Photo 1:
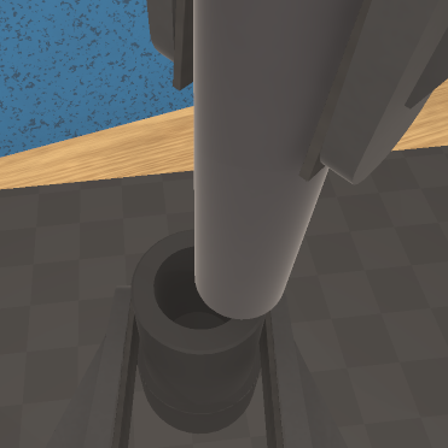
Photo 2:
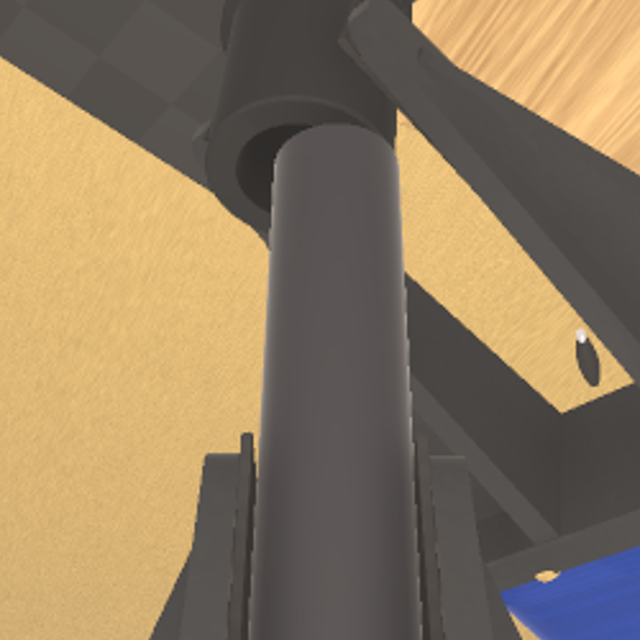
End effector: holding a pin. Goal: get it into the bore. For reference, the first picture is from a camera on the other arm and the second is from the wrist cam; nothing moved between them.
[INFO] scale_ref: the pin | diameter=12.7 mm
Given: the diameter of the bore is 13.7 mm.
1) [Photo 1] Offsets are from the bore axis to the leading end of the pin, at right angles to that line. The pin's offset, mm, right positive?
6 mm
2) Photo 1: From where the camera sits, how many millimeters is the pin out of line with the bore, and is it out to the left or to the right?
6 mm, to the right
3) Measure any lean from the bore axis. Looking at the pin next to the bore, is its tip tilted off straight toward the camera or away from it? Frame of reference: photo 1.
Its tip is tilted off away from the camera.
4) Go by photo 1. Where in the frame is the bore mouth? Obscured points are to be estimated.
(199, 285)
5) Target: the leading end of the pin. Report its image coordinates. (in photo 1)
(239, 276)
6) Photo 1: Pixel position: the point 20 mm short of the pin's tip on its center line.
(252, 201)
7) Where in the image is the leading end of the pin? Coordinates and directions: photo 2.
(336, 170)
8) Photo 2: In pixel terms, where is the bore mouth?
(298, 173)
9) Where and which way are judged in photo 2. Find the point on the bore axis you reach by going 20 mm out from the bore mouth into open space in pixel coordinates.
(282, 313)
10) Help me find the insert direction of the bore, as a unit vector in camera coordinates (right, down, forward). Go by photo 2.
[0.11, -0.71, 0.69]
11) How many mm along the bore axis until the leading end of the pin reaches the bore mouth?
3 mm
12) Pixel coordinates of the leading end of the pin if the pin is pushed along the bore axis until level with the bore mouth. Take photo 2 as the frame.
(338, 148)
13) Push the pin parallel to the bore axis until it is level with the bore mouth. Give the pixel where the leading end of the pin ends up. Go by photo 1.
(238, 287)
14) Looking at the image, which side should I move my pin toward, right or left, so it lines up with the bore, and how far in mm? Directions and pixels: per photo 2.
Left, 4 mm
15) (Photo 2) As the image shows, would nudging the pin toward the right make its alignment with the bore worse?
Yes
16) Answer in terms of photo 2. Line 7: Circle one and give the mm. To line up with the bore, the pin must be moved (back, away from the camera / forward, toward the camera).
Back, away from the camera, 4 mm
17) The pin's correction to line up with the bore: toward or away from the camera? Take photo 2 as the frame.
Away
